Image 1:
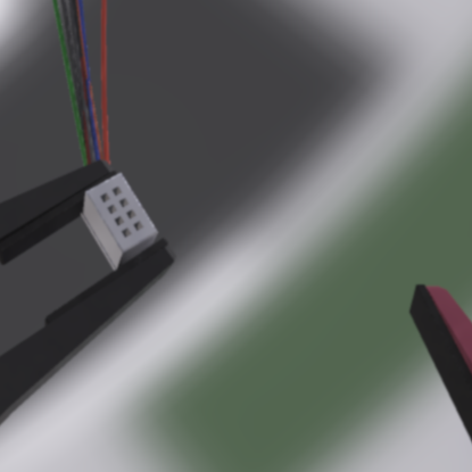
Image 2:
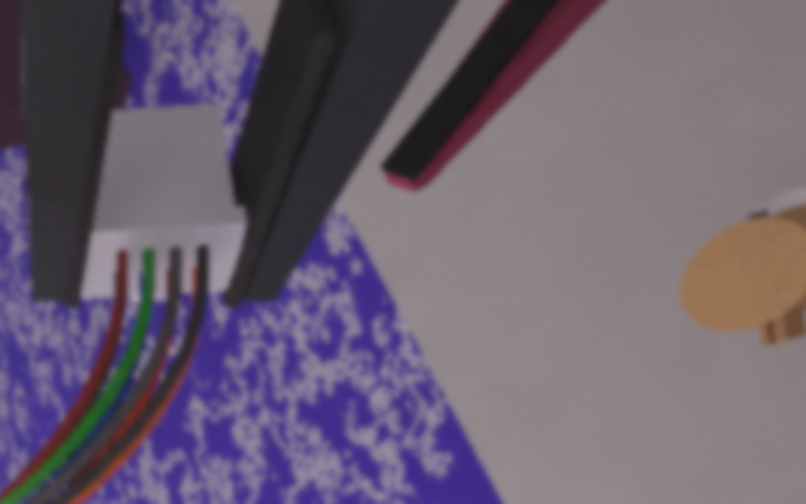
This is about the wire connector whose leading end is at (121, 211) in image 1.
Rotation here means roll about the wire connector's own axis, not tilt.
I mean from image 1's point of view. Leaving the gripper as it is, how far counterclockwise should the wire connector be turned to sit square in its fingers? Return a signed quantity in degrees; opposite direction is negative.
4
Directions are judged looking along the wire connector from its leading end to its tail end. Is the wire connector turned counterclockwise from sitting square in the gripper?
no
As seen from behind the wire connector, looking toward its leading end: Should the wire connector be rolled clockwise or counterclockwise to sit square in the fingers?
clockwise
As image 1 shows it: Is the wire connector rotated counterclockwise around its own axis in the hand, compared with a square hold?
no
